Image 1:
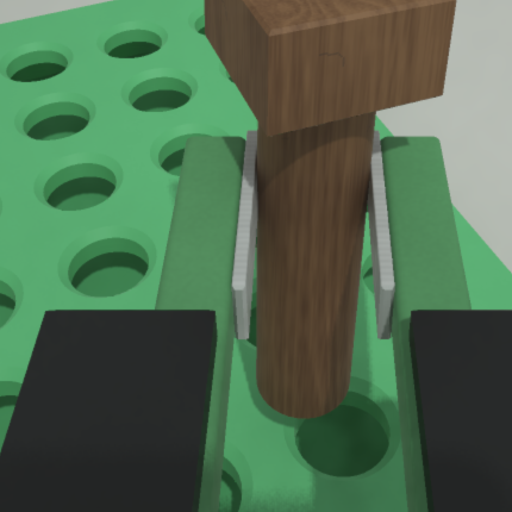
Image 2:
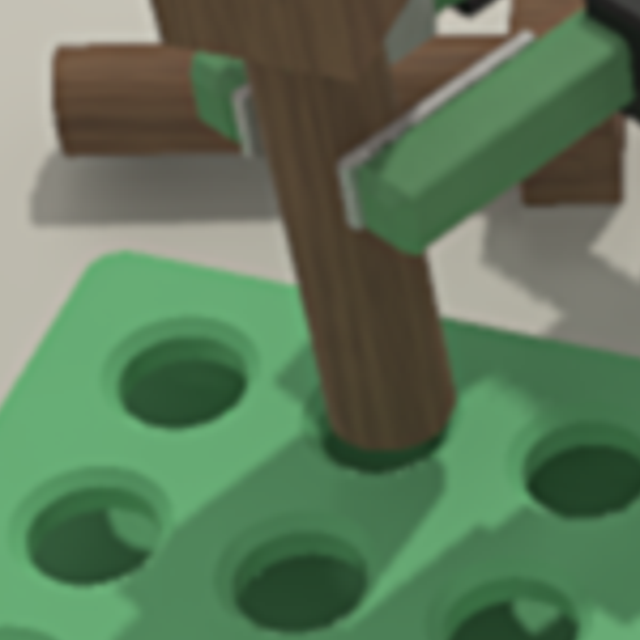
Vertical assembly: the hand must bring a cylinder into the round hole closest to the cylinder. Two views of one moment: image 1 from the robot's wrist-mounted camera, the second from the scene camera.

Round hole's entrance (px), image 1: x=342, y=425
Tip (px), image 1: x=303, y=376
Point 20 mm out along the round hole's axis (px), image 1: x=344, y=352
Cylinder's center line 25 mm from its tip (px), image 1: x=308, y=278
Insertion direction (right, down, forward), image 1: [0.00, 0.83, 0.55]
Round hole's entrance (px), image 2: x=381, y=415
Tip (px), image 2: x=392, y=404
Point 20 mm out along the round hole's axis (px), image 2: x=361, y=308
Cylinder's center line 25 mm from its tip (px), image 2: x=360, y=262
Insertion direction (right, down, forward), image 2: [-0.01, 0.61, 0.79]
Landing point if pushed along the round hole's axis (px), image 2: x=401, y=454
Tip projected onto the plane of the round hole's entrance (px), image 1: x=303, y=410

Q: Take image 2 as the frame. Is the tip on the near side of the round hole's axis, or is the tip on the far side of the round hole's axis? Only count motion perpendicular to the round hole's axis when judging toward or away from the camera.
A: Near side

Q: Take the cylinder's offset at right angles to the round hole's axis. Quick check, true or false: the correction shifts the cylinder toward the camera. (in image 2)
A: False

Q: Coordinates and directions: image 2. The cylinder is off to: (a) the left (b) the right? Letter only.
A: b

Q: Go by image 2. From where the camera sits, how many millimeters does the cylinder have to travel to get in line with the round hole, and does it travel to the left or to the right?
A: 1.6 mm, to the left

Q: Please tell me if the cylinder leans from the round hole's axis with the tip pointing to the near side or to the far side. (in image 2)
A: Near side

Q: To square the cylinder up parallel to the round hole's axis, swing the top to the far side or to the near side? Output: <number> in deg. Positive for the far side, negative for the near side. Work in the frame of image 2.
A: -2

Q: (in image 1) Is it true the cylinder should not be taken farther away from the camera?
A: Yes

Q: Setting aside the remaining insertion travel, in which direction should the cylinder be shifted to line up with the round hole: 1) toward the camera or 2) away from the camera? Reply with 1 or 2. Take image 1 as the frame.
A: 1

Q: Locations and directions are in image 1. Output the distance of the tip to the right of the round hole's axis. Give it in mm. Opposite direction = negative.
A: -7.1

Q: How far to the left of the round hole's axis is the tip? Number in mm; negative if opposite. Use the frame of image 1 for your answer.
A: 7.1
